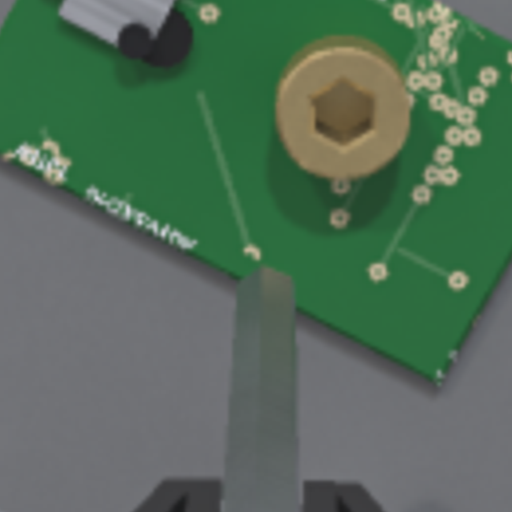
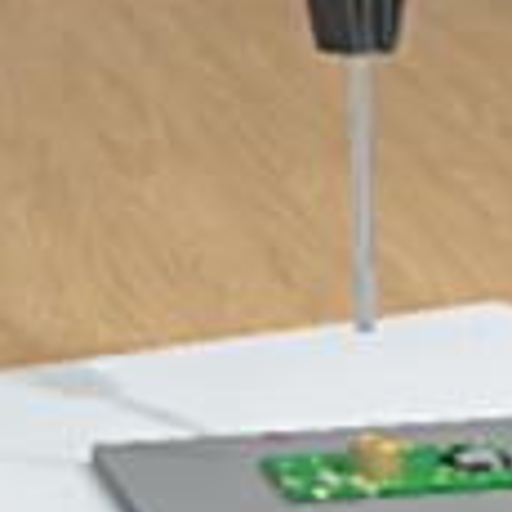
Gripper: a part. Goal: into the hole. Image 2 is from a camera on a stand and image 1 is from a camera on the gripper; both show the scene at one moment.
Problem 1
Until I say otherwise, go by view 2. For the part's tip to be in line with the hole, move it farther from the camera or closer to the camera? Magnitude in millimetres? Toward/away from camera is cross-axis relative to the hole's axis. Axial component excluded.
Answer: closer, 12.1 mm
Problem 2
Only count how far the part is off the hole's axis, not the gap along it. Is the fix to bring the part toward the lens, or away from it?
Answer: Toward the lens, 12.1 mm.
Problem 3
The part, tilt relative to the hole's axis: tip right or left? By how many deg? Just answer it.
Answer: right, 1°
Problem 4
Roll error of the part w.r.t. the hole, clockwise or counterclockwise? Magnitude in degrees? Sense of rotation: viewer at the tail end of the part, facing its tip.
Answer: counterclockwise, 5°
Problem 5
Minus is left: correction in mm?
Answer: 2.6 mm
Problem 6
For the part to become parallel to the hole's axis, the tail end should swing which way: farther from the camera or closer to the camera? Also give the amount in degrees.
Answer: farther, 1°
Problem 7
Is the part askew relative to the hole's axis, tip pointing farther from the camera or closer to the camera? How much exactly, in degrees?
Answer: farther, 1°
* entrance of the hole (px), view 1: (343, 115)
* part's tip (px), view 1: (266, 294)
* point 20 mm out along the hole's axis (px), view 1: (345, 163)
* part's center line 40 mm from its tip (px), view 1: (262, 455)
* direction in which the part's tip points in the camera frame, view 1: [-0.01, -0.25, 0.97]
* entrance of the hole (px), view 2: (376, 438)
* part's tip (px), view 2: (364, 329)
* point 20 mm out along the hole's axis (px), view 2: (376, 344)
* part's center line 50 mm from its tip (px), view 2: (361, 95)
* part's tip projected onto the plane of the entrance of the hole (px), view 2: (364, 424)
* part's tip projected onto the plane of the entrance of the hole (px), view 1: (271, 233)
